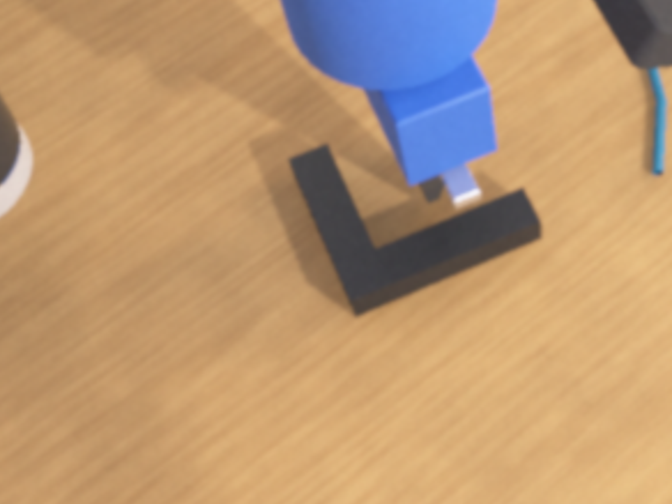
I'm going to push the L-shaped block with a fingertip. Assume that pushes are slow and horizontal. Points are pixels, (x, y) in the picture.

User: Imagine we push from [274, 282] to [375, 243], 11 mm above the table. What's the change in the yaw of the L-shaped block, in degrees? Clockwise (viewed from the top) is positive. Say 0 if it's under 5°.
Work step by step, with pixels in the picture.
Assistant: In the picture, it goes mostly right.
The center of mass is at [397, 235].
The push's line passes through the center of mass.
Pushing right, through the center of mass, slides it with almost no turn.
Answer: 0
